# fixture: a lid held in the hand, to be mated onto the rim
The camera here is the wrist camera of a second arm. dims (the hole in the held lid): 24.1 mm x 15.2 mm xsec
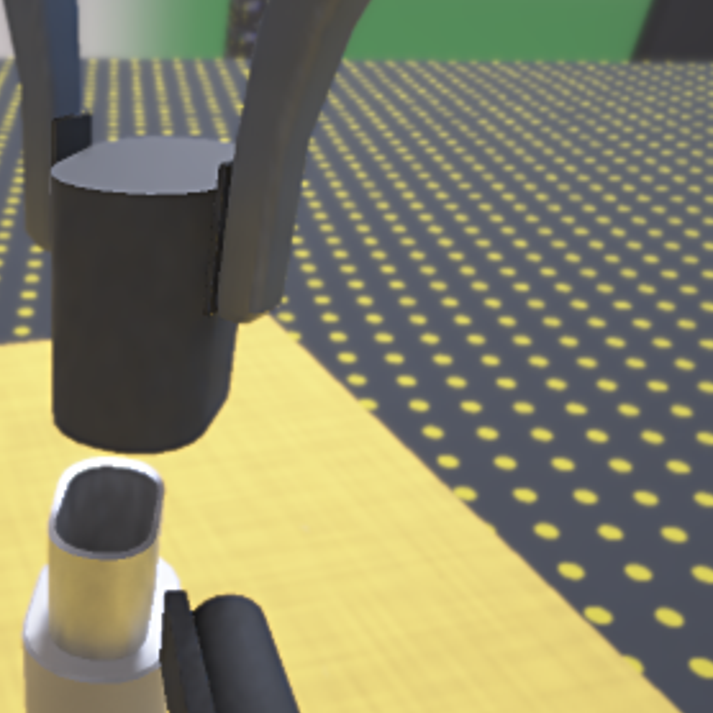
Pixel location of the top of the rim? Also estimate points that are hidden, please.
[107, 506]

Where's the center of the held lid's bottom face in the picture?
[143, 404]

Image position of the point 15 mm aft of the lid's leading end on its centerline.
[150, 291]

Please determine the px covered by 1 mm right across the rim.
7.3

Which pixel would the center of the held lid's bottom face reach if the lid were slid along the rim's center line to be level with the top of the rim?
[137, 481]

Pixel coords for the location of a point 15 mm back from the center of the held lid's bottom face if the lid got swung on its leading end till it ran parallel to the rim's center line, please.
[150, 293]

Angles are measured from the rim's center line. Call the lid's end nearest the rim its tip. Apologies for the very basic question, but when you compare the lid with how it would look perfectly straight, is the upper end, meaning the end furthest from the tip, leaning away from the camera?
Yes

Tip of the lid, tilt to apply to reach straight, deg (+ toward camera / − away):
-3.5°

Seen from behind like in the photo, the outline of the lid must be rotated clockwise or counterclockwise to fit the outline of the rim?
counterclockwise

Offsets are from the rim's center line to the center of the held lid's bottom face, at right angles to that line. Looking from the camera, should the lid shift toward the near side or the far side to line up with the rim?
Near side

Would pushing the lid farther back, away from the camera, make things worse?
Yes

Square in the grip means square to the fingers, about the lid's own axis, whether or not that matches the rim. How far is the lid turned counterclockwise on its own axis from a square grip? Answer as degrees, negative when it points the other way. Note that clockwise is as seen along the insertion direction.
+21.9
